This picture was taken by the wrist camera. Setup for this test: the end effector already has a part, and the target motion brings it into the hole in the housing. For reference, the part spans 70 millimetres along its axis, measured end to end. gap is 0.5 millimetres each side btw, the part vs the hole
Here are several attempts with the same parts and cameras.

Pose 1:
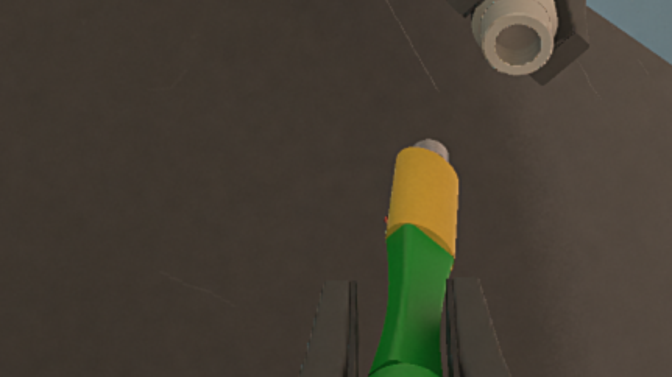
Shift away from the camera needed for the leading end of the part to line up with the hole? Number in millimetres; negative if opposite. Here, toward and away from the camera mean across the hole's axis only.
-22.2
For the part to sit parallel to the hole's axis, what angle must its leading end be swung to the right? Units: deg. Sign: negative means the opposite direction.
-3
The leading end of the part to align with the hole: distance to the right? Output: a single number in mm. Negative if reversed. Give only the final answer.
17.9
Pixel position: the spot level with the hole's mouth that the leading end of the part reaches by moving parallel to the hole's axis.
(429, 153)

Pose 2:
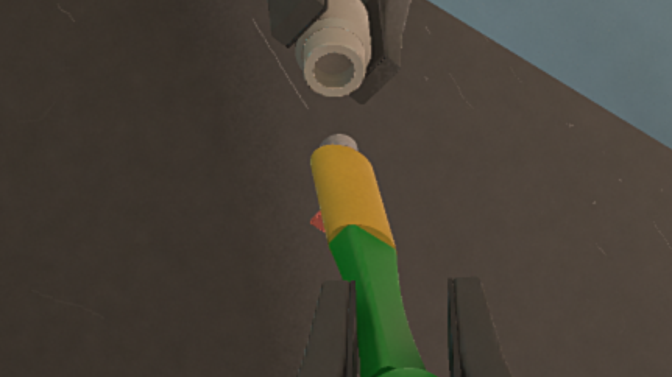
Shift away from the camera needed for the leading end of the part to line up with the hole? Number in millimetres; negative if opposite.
-3.5
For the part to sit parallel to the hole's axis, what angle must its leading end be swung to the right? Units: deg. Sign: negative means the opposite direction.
7
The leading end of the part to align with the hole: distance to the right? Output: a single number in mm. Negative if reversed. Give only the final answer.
-0.1
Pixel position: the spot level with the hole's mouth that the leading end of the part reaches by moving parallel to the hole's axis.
(335, 85)

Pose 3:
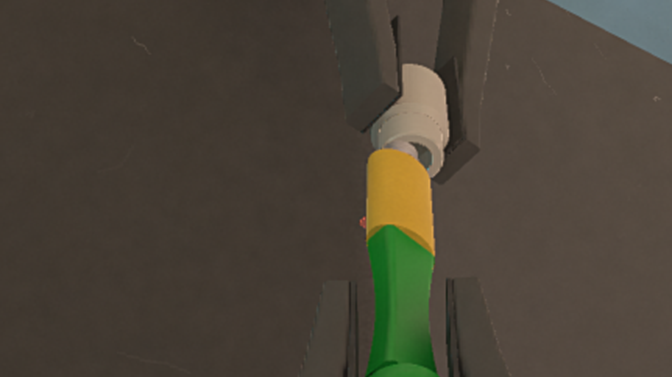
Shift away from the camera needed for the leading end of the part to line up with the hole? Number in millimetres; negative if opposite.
6.1
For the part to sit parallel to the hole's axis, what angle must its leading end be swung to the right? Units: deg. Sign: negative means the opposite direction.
0
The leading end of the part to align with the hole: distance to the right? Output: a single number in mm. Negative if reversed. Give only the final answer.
2.4
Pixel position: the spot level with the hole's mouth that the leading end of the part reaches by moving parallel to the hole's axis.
(398, 135)

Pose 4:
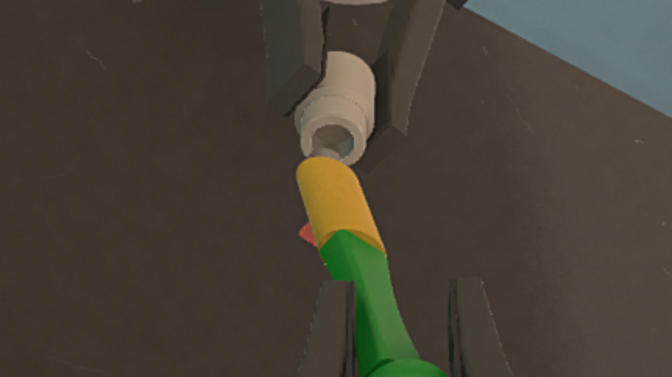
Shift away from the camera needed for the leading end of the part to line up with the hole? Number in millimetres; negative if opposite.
-0.2
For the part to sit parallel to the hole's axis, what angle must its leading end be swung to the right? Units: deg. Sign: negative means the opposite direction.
13
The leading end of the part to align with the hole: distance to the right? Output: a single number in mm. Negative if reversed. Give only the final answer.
1.6
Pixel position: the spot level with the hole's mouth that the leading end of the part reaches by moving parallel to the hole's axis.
(324, 143)

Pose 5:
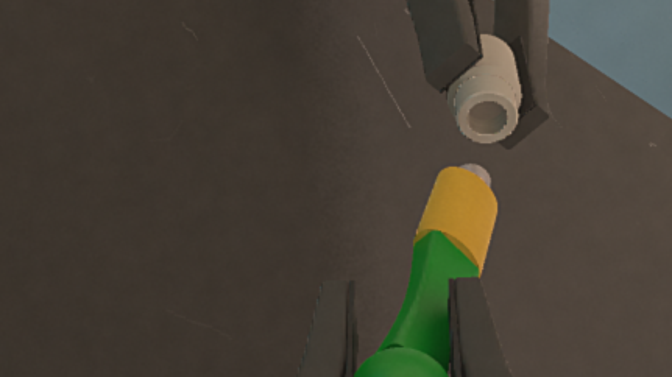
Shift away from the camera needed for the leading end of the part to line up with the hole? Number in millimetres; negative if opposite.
0.8
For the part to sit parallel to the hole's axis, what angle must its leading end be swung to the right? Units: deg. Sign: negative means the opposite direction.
-12
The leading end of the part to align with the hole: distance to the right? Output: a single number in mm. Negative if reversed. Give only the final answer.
4.7
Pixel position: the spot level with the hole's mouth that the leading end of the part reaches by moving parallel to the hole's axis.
(464, 118)

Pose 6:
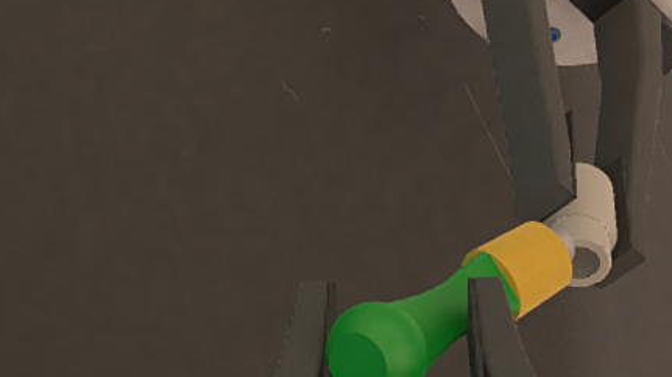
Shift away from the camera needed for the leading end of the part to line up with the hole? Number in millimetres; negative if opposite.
7.9
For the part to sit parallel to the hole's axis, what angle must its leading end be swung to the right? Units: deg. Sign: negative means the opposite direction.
-23
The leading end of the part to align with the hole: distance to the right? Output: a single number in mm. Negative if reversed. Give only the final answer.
3.8
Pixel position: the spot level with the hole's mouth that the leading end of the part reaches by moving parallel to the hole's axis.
(557, 232)

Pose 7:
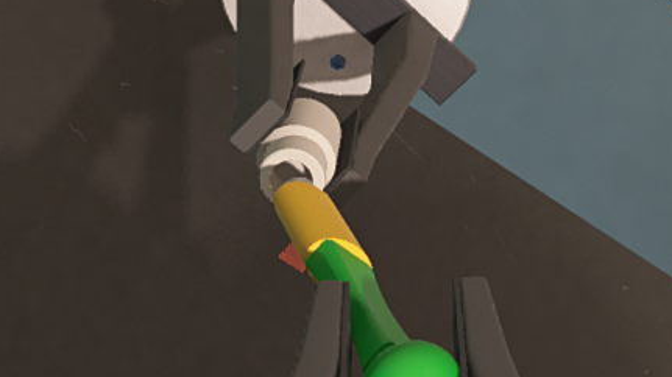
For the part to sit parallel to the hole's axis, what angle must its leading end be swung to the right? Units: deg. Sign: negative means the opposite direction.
20
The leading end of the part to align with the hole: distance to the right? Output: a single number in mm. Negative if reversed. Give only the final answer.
-1.7
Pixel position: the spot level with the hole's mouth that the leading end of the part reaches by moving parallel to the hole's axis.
(300, 180)

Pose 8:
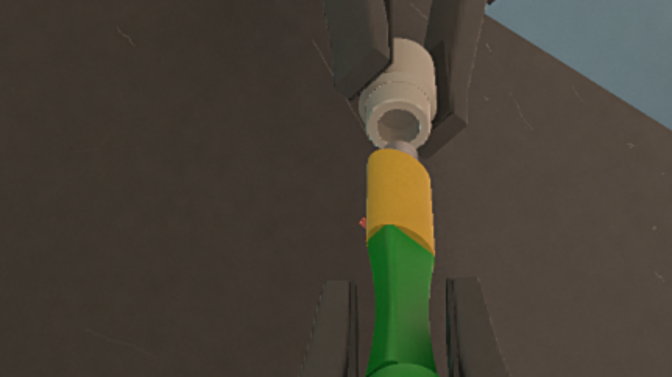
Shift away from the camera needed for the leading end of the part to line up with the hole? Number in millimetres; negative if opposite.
0.0
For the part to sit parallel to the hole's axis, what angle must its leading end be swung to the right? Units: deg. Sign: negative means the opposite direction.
0
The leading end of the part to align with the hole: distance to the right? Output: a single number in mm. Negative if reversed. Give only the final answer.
0.0
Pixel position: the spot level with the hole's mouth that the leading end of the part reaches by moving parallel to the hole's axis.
(398, 127)
